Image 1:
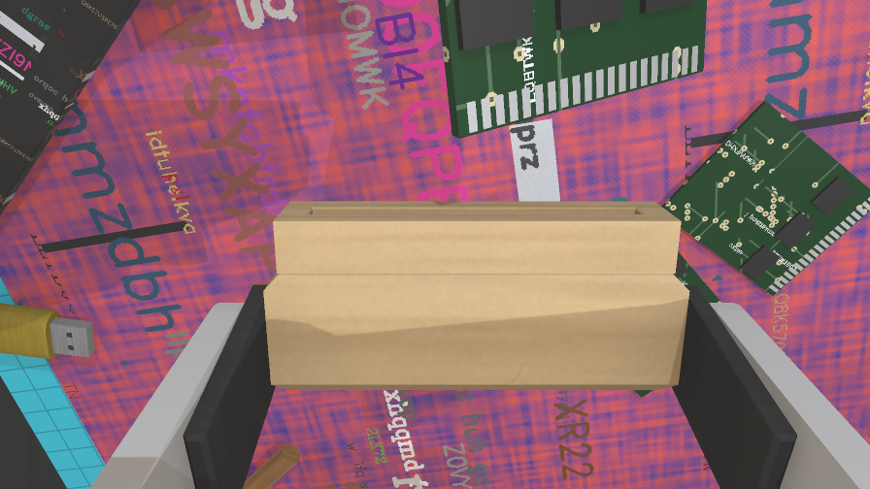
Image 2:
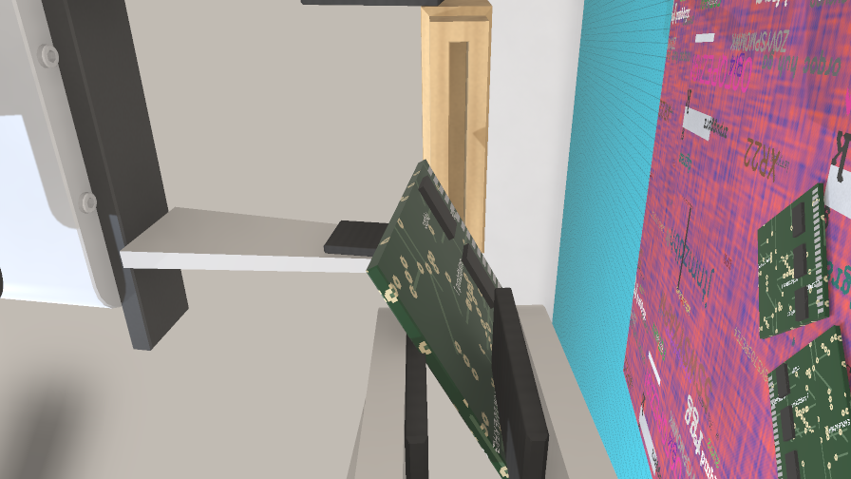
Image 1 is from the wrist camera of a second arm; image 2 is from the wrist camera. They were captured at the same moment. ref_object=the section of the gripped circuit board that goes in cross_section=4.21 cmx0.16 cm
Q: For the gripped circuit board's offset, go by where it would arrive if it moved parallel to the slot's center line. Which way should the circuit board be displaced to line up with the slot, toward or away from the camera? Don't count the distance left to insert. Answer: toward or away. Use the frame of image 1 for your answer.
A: toward
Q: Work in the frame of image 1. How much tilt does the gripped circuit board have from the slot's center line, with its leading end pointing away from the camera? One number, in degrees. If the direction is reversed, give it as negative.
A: 8
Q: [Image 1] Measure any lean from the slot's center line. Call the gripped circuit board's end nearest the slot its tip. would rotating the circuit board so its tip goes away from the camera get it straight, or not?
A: no
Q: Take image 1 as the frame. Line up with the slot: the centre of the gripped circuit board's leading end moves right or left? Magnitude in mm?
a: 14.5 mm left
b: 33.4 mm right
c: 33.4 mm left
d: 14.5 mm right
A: a
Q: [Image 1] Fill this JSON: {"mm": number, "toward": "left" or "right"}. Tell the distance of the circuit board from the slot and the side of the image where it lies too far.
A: {"mm": 14.5, "toward": "right"}
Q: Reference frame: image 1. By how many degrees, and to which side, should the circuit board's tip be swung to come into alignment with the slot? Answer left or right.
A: 5 degrees, left
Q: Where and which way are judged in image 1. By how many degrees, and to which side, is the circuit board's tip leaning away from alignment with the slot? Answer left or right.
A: 5 degrees, right
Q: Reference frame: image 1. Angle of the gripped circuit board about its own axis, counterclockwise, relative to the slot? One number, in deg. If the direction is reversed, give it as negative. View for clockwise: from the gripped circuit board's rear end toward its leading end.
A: 30
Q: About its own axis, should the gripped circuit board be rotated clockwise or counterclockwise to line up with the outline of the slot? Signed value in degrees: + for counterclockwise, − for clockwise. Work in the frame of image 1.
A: -30
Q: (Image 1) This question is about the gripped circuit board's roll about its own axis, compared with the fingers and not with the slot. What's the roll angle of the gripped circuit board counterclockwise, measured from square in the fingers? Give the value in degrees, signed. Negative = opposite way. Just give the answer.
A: 30
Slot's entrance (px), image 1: (474, 210)
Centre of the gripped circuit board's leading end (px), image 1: (589, 101)
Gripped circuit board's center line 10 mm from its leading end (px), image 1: (588, 22)
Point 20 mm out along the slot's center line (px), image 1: (477, 54)
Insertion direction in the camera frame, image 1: [0.00, 0.96, 0.30]
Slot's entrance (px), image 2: (458, 155)
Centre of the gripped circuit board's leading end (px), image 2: (478, 254)
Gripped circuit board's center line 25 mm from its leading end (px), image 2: (473, 313)
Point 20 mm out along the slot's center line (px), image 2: (465, 193)
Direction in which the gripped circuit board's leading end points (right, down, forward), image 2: [0.11, -0.35, 0.93]
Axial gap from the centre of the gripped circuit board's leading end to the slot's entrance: 14.0 mm
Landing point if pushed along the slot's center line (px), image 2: (472, 222)
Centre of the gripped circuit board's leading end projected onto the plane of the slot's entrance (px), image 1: (582, 204)
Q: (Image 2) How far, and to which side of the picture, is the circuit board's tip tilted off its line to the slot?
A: 6° to the right
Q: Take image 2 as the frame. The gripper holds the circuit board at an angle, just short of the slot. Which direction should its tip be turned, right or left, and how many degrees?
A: Left, 6 degrees
